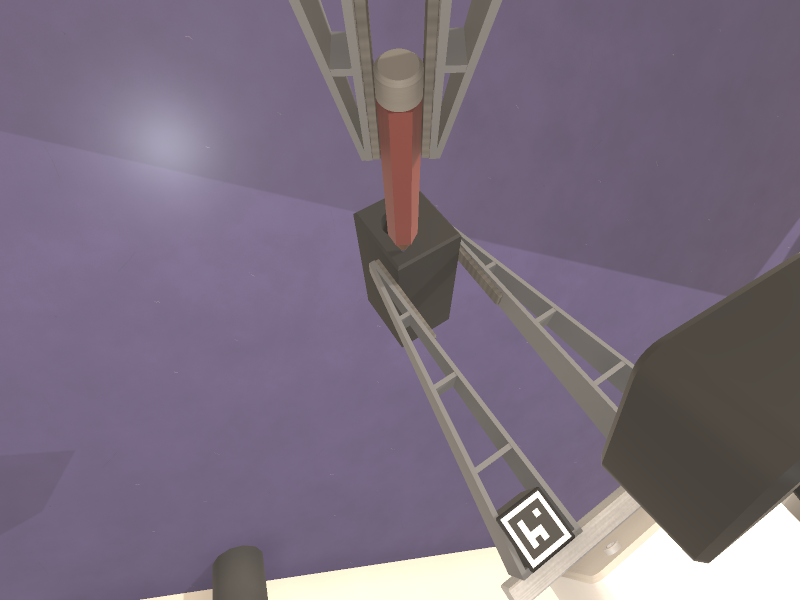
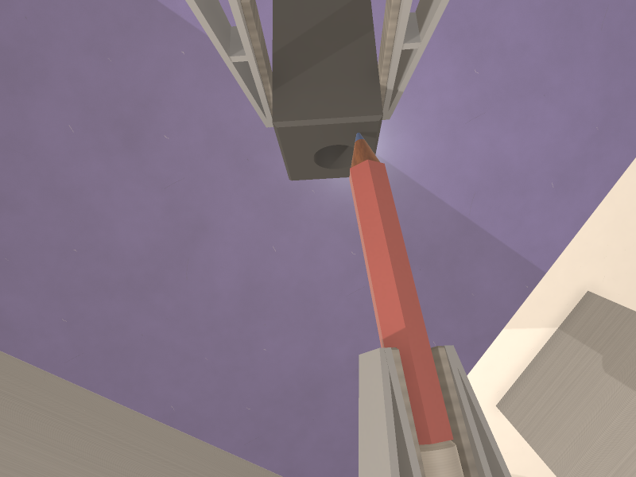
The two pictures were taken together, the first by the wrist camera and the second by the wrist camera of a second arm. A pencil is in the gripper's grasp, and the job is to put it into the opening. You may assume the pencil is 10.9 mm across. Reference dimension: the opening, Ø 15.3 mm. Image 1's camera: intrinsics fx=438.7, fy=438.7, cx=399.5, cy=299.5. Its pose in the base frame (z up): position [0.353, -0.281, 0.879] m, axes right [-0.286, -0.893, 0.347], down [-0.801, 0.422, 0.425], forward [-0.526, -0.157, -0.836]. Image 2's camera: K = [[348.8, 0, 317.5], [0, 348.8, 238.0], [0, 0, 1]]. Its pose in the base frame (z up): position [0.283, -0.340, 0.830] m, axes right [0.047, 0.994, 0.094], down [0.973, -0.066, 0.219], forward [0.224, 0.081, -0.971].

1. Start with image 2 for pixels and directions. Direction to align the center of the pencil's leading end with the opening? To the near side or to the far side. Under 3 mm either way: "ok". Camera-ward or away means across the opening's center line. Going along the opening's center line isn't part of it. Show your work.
Image 2: leading end at [358, 133], opening at [336, 157]
Image 1: leading end at [403, 250], opening at [398, 222]
Let g be the gap along the axis, d the offset away from image 2's camera, and s the offset to the right in image 2
s ≈ 7.2 mm
In image 2 it looks -6.3 mm out along the axis: 0.86 g + 0.5 d - 0.02 s = -6.3
In image 1 it looks 1.3 mm across the axis (right is positive): -0.56 d - 0.83 s = 1.3
Solving: g = 0.4 mm, d = -13.0 mm
=> Far side
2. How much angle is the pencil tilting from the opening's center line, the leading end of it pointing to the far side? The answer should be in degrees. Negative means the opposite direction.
8
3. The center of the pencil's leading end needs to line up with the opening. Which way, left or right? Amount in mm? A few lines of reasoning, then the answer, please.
Leading end at [358, 133], opening at [336, 157]
Gap along the axis ≈ 0.2 mm
Pushed straight in, it lands at [358, 133]
Its miss has a component of 23.2 px right
Scale that way ≈ 3.22 px/mm
Offset = 23.2 / 3.22 = 7.2 mm
=> Left, 7.2 mm
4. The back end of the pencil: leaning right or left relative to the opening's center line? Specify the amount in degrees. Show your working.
Leading end at [358, 133]
50 mm back along its center line: [394, 298]
If it were straight, that would be at [372, 306]
The difference has a component of 20.5 px right
At about 4.21 px/mm, that's 20.5 / 4.21 = 4.9 mm
Its back end leans asin(4.9 / 50) = 6° that way, so its leading end points left
=> Right, 6°
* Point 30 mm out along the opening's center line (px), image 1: [396, 167]
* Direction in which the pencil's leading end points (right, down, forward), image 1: [0.02, 0.34, 0.94]
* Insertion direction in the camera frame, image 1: [0.03, 0.50, 0.87]
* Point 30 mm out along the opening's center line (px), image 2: [341, 244]
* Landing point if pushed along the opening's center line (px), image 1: [403, 250]
